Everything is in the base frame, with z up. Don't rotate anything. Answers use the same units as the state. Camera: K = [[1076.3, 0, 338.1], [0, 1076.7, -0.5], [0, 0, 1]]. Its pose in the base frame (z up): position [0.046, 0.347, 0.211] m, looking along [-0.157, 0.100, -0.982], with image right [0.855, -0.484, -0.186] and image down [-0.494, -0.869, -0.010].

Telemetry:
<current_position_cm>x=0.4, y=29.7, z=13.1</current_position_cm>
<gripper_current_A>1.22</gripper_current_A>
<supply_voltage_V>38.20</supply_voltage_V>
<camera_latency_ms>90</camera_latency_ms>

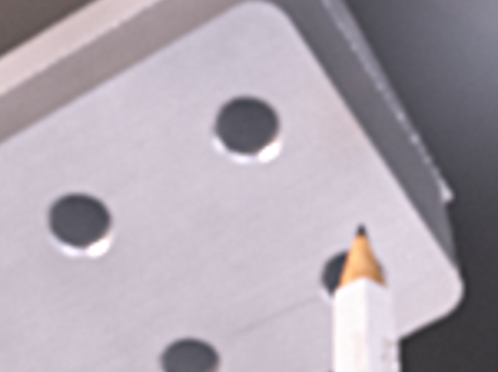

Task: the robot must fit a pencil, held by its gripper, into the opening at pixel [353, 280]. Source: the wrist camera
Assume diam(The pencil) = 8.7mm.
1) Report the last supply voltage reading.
38.20 V

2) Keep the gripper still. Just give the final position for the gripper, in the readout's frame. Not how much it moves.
x=0.4, y=29.7, z=13.1

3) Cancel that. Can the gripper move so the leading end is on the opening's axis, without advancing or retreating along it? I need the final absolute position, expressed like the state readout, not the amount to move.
x=-0.5, y=28.5, z=12.6
